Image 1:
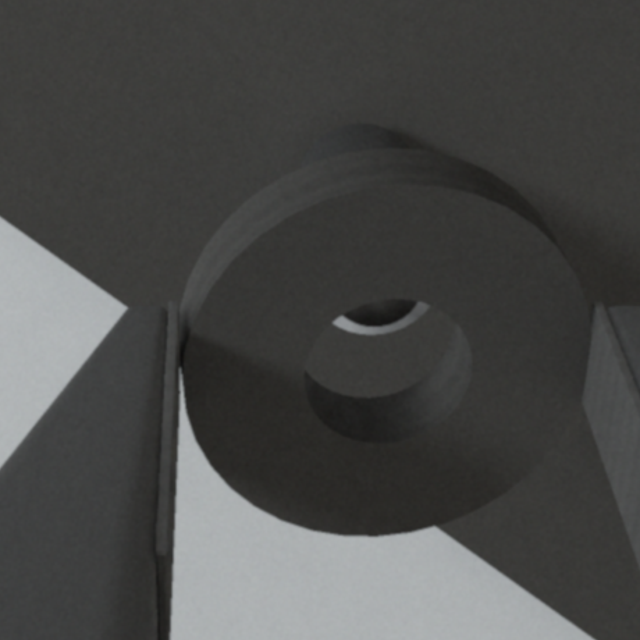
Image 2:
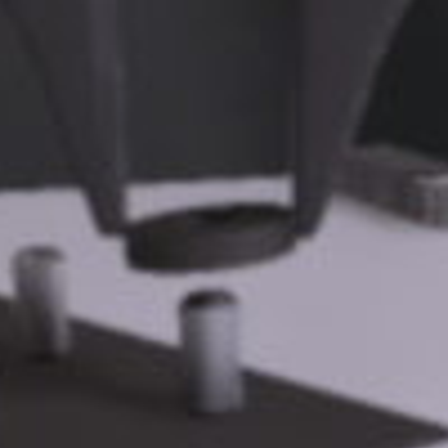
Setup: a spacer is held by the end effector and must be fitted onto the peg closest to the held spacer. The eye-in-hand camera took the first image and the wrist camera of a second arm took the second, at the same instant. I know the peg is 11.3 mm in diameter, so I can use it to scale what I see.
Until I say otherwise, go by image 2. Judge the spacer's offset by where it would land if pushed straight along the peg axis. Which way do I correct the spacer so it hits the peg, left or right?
left

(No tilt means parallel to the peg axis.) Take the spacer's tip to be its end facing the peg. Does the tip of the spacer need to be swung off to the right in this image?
No.

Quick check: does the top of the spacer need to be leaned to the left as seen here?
No.
